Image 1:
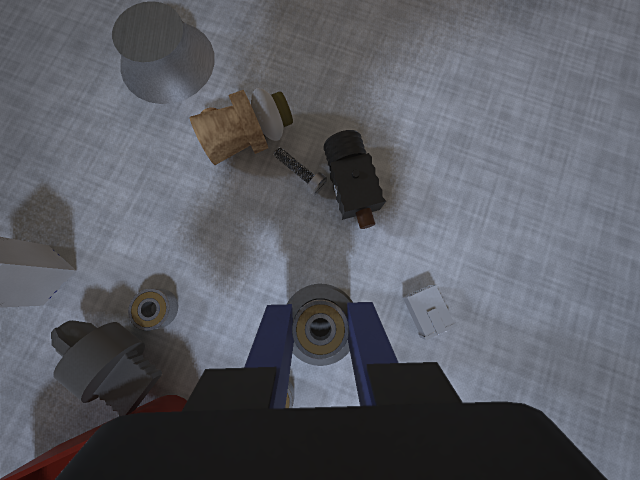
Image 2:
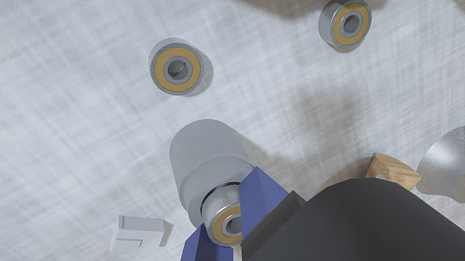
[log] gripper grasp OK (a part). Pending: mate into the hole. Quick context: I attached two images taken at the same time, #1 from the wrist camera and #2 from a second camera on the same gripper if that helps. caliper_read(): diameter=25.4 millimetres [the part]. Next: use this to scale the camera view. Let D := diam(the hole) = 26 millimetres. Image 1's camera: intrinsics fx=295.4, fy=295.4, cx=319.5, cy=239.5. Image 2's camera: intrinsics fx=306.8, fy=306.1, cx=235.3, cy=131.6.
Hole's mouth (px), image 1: x=320, y=325
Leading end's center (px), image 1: x=320, y=326
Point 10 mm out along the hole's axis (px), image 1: x=320, y=327
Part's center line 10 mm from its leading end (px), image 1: x=320, y=328
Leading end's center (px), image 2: x=228, y=207
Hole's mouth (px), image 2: x=227, y=204
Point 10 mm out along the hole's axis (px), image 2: x=234, y=219
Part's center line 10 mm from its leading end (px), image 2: x=235, y=222
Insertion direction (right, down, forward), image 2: [-0.31, -0.47, 0.83]
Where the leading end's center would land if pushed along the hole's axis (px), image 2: x=227, y=204
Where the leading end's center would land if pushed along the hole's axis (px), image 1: x=320, y=325

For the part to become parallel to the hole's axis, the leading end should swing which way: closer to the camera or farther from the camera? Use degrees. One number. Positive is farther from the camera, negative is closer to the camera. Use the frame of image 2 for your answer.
0

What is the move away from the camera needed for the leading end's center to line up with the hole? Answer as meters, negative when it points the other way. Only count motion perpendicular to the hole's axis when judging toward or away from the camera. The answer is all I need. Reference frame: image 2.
+0.0002
